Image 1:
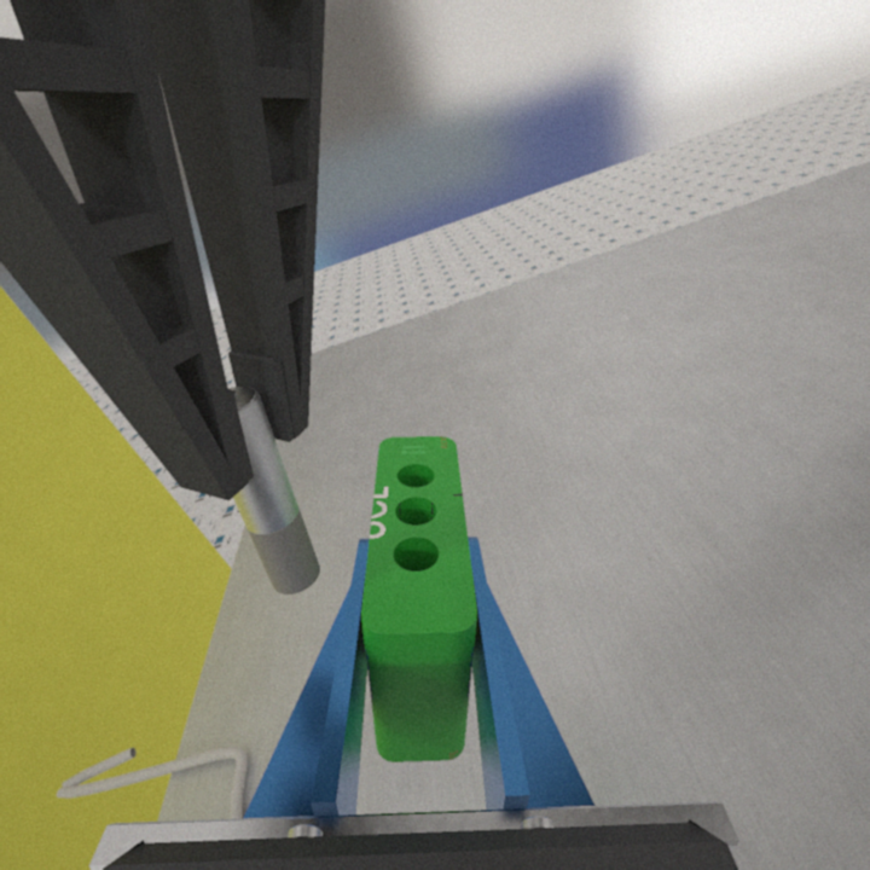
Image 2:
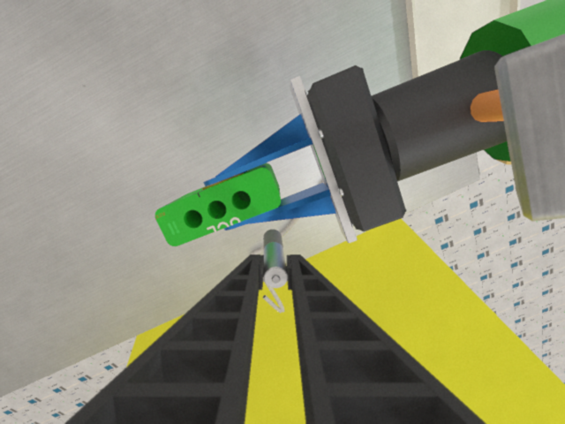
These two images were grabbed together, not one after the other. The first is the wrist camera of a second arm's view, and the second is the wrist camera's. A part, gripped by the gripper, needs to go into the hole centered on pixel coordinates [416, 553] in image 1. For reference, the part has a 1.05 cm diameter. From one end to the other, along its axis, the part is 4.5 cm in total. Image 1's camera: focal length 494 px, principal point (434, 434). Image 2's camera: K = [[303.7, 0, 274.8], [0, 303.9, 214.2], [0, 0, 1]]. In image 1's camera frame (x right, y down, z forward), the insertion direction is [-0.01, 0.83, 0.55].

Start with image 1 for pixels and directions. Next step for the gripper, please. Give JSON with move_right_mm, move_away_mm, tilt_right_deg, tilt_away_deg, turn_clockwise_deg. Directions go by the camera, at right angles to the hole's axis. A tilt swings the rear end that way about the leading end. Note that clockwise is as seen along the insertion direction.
{"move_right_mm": 27.0, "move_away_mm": 4.2, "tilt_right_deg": 7, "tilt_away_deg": -1, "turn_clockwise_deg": 0}
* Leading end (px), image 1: (296, 575)
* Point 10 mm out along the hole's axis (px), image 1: (415, 522)
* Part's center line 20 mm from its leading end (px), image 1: (269, 506)
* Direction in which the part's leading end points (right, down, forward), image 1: [0.11, 0.83, 0.55]
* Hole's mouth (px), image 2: (241, 200)
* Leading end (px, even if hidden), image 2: (272, 237)
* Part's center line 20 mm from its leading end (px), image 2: (273, 253)
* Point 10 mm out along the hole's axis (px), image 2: (239, 203)
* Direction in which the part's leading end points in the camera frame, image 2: [-0.04, -0.33, 0.94]
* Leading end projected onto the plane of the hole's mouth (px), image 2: (272, 235)
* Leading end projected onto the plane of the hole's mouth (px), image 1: (298, 586)
